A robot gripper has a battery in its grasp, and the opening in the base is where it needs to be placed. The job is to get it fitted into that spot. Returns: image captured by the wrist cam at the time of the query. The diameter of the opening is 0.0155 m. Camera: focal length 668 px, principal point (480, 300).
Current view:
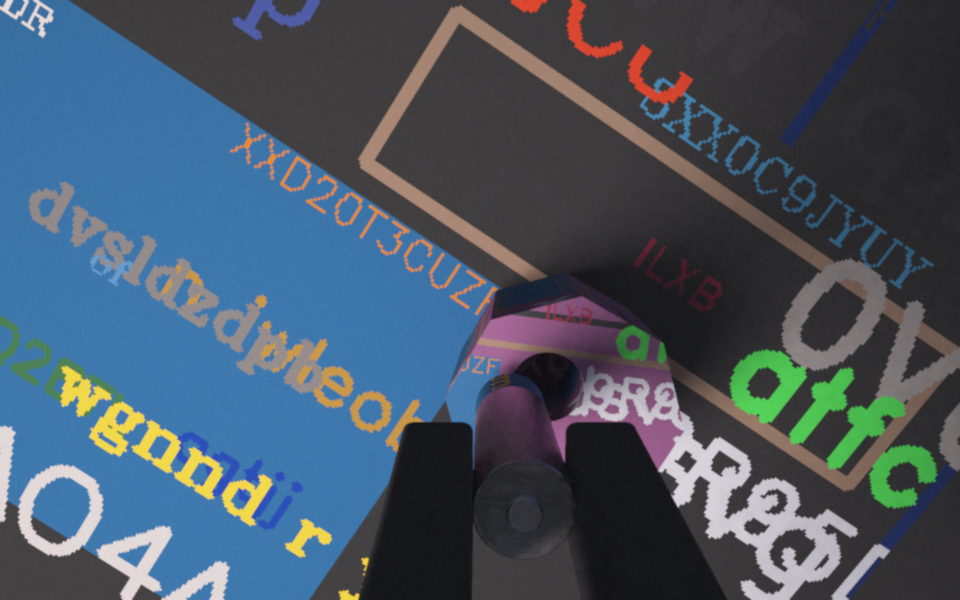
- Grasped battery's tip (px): (509, 406)
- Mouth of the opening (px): (547, 387)
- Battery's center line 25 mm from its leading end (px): (515, 447)
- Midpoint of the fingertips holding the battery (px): (518, 473)
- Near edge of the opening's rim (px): (544, 352)
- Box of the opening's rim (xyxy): [511, 352, 583, 421]
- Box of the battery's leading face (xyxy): [475, 373, 544, 439]
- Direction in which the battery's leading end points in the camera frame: [0.00, -0.12, 0.99]
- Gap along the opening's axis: 5.5 mm
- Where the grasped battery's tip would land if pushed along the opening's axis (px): (510, 398)

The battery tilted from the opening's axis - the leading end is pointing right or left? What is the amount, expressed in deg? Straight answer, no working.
3° left

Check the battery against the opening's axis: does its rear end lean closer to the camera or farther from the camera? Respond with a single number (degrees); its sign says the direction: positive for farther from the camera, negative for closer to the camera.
-1

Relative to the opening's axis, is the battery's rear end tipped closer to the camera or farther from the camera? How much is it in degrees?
1° closer

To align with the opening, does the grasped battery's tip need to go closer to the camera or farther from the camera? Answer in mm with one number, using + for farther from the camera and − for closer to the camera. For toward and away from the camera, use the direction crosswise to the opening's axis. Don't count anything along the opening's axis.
-2.0

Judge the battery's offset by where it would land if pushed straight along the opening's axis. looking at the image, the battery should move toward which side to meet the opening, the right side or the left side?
the right side

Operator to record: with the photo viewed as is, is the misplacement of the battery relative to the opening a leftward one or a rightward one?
Leftward
